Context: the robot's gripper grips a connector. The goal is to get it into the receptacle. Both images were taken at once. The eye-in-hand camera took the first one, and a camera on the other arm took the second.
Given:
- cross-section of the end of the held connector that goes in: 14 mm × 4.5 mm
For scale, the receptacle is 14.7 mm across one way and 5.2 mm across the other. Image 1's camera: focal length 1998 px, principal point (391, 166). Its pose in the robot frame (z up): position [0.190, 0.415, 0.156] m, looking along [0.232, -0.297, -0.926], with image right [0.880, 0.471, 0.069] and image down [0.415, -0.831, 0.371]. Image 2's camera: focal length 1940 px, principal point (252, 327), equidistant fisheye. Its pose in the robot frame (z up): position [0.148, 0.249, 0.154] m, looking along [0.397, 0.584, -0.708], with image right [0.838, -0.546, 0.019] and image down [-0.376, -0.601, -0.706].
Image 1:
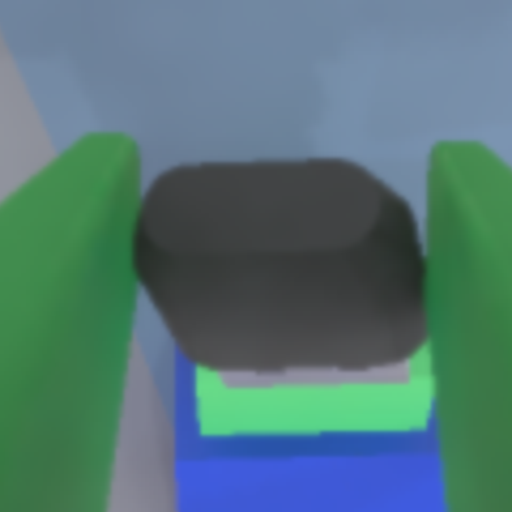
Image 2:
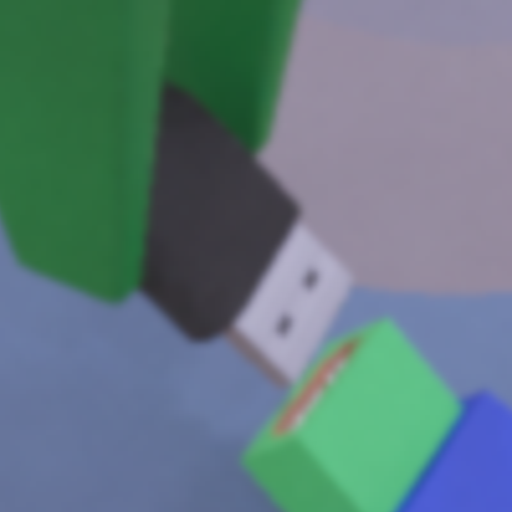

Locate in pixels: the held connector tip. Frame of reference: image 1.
(318, 358)
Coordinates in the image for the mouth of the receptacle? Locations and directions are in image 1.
(315, 324)
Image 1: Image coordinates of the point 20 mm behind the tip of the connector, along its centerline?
(283, 266)
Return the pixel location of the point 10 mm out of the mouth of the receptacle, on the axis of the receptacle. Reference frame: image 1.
(318, 274)
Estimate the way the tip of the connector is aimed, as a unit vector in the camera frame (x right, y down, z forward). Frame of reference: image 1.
[0.08, 0.40, 0.91]
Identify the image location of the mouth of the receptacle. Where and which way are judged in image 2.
(314, 387)
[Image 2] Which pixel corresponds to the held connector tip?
(312, 337)
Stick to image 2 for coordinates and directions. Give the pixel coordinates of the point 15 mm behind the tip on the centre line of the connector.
(207, 232)
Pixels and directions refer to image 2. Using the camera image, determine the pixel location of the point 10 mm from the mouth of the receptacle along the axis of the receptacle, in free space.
(250, 313)
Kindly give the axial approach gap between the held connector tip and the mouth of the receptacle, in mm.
5.0
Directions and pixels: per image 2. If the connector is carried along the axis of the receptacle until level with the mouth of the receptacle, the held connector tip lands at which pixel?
(344, 375)
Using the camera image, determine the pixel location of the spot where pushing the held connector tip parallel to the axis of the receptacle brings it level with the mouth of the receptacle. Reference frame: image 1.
(317, 381)
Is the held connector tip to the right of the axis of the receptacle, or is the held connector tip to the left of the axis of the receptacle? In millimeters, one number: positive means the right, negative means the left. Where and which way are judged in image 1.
0.4
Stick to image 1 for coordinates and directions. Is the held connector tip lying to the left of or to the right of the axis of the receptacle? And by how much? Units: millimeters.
0.4 mm right
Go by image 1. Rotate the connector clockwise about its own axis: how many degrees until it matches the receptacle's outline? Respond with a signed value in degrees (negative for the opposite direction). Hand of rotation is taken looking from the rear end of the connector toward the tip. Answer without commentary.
-2
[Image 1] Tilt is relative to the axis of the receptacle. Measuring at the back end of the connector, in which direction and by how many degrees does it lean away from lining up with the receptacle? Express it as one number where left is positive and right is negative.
+8°
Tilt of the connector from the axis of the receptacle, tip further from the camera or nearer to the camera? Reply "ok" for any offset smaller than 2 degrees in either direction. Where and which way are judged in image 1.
further
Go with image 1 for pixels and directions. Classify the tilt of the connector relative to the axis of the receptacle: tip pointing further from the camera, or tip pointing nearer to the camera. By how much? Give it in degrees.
3 degrees further
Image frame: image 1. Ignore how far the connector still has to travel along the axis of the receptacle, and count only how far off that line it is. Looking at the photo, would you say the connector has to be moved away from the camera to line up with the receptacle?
Yes
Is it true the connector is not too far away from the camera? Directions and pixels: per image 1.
Yes
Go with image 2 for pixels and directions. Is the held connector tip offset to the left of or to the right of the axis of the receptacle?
right
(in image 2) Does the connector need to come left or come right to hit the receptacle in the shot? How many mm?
Left, 3.1 mm
